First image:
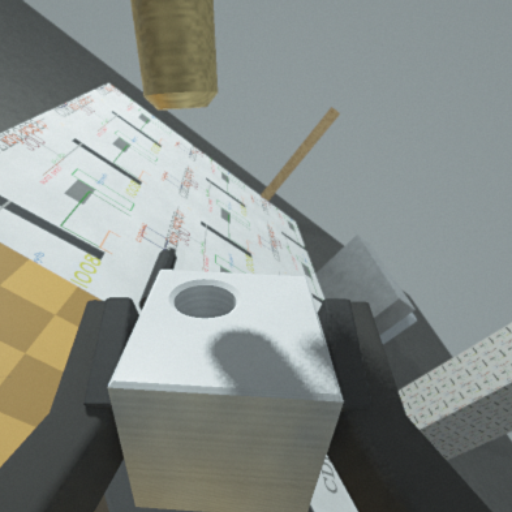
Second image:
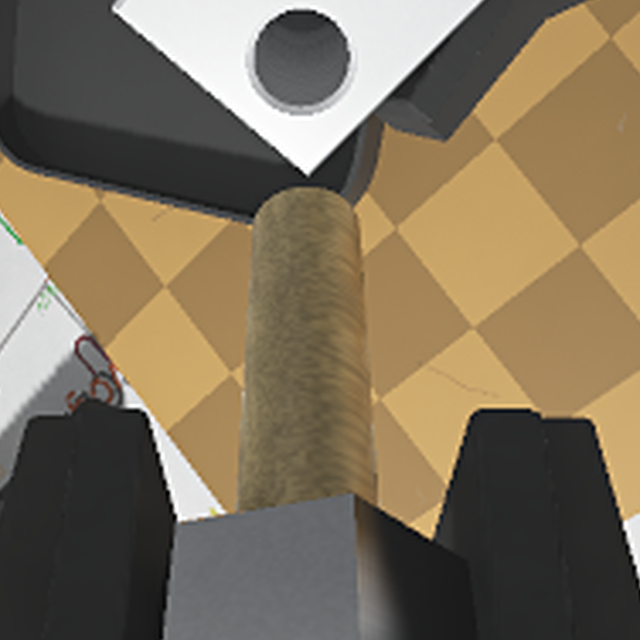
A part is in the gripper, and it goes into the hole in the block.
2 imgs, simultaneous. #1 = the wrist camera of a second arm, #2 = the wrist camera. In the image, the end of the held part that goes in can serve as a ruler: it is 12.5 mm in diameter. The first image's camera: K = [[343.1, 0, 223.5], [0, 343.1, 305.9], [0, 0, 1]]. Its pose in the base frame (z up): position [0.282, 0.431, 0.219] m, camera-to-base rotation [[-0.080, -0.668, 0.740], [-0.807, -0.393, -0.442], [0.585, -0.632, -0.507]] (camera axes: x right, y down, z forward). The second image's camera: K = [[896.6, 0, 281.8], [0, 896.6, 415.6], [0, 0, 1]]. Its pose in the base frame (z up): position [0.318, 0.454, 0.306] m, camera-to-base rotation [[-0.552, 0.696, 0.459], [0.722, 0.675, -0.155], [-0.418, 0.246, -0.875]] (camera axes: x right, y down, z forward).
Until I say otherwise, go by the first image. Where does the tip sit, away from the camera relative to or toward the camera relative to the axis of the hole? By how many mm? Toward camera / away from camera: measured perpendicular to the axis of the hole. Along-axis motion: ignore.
Away, 3.8 mm

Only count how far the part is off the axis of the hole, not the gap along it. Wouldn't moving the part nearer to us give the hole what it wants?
Yes

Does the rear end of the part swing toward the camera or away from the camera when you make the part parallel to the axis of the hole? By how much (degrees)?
Toward, 5°

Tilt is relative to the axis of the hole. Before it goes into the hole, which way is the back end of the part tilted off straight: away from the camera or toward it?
The back end is tilted 5° away from the camera.

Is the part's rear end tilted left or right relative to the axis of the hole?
Left

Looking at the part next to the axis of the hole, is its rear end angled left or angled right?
Left

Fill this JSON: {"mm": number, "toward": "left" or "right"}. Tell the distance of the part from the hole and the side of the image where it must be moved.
{"mm": 3.6, "toward": "right"}
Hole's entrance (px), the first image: (205, 296)
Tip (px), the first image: (182, 108)
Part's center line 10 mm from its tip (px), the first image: (175, 35)
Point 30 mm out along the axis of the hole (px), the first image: (204, 150)
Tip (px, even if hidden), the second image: (306, 222)
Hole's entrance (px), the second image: (301, 62)
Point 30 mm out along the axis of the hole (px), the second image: (300, 157)
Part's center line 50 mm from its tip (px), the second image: (307, 599)
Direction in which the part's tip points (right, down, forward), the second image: [0.02, -0.75, 0.66]
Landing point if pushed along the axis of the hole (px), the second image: (306, 97)
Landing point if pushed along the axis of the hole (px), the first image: (189, 288)

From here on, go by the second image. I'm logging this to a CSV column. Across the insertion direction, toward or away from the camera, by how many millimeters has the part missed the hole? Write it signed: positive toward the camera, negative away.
-5.1

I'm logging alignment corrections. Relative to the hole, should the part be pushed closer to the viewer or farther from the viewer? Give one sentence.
It should be pushed closer to the viewer.
